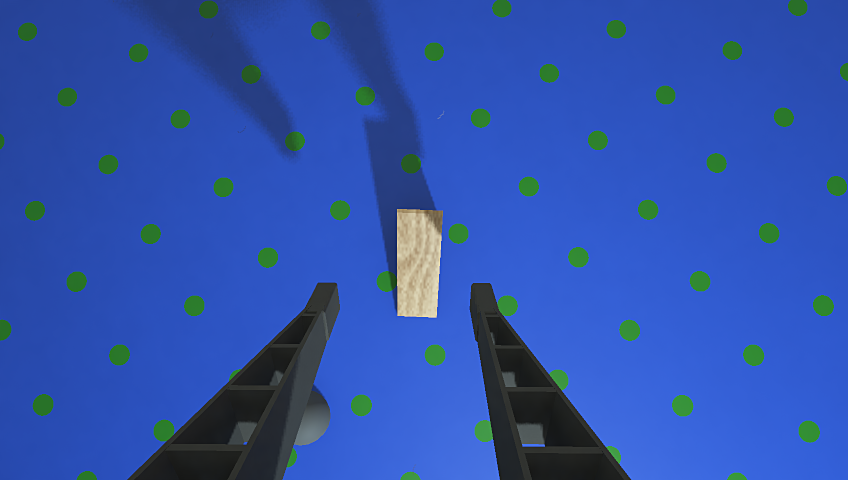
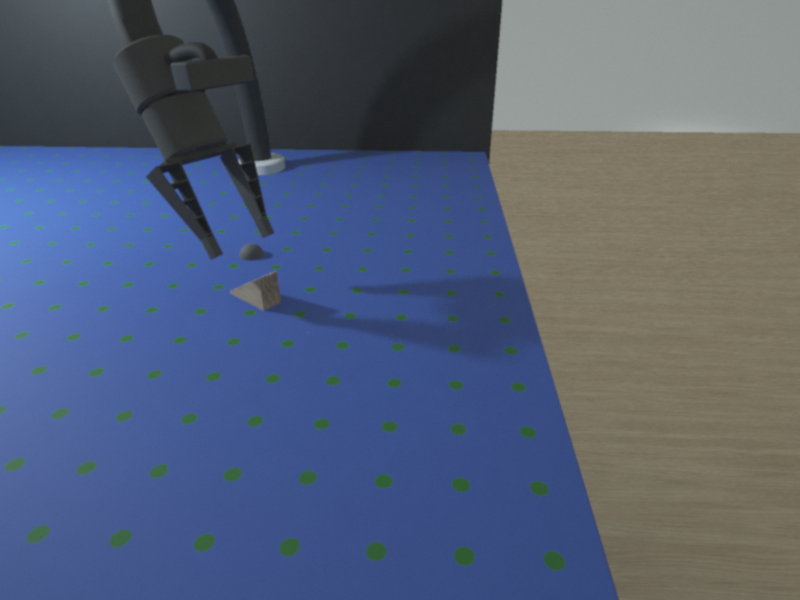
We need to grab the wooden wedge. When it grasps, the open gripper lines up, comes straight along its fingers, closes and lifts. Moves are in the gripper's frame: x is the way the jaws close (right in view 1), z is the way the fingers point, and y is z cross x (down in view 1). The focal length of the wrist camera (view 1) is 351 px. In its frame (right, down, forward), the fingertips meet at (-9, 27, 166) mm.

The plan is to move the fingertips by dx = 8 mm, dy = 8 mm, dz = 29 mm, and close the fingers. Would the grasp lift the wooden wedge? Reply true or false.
false
